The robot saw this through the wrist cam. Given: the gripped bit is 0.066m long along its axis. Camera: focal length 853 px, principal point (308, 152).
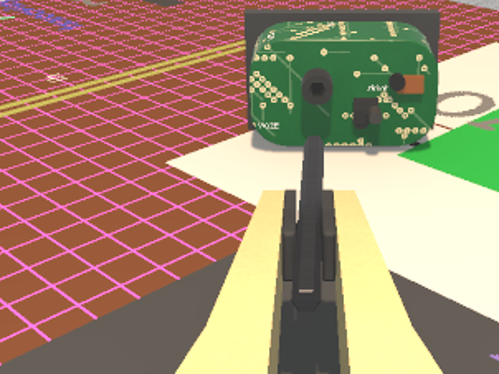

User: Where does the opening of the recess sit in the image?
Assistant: (317, 90)
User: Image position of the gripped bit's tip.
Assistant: (314, 143)
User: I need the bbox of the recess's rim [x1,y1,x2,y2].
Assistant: [308, 82, 326, 97]
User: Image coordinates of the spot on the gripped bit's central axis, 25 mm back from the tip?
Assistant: (311, 189)
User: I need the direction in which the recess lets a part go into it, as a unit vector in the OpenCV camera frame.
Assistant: [0.00, -0.40, 0.92]
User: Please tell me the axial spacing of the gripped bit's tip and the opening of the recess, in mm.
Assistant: 44.2
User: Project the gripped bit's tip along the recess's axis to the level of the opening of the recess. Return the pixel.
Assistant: (313, 77)
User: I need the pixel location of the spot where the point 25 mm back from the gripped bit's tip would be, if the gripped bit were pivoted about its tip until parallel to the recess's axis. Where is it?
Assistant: (314, 195)
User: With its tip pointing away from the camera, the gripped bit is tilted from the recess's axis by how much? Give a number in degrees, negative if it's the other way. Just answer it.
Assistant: 3
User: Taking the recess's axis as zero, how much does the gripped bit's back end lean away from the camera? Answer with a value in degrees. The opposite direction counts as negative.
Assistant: -3
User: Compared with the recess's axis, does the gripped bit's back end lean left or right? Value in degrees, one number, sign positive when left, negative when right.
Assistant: 1
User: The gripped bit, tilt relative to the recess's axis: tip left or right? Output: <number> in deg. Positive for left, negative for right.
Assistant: -1
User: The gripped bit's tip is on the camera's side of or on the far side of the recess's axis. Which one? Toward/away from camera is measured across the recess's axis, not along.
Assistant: camera's side
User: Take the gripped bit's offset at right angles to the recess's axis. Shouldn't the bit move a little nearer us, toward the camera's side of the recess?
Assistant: No
